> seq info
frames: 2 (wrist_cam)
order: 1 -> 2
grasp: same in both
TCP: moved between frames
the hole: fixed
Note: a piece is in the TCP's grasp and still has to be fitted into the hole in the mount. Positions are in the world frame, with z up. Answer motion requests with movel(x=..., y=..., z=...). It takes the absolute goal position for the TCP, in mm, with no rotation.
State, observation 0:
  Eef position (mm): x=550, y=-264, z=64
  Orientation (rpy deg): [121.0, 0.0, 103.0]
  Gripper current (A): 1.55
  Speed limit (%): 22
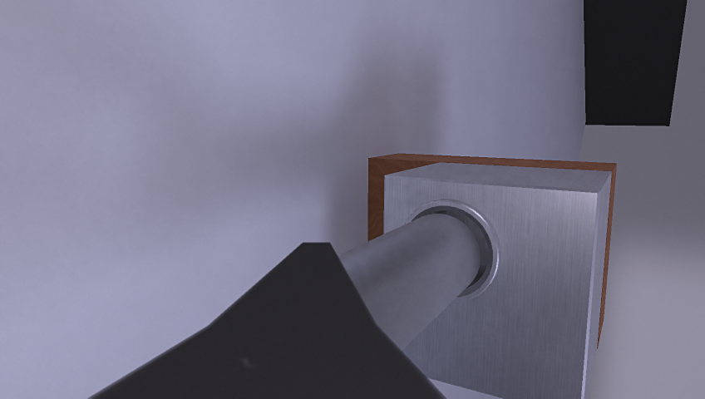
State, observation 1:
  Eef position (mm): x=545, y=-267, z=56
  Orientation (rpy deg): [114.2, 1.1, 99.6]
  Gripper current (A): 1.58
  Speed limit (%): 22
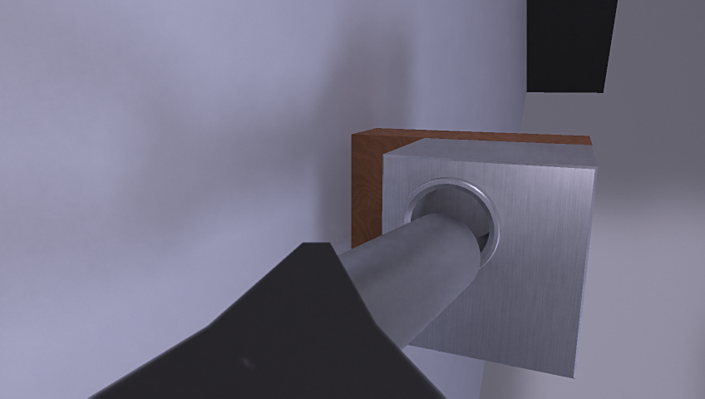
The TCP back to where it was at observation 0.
movel(x=550, y=-264, z=64)

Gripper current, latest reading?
1.58 A

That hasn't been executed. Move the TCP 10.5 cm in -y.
movel(x=545, y=-372, z=56)
